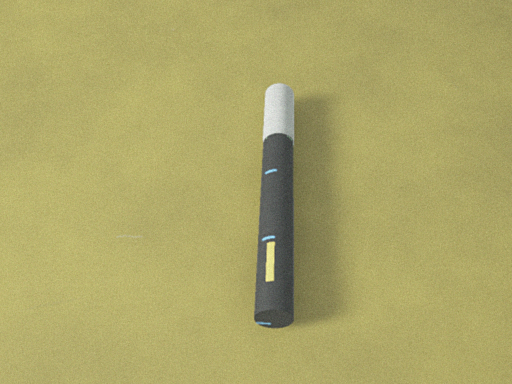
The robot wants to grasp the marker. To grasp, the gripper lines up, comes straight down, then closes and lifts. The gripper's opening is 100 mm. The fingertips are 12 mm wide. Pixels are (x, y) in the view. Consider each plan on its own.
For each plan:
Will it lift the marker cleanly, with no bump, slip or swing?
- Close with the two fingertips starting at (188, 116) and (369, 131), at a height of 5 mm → Yes.
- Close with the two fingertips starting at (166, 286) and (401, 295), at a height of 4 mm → Yes.
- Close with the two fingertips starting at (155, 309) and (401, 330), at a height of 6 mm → Yes.
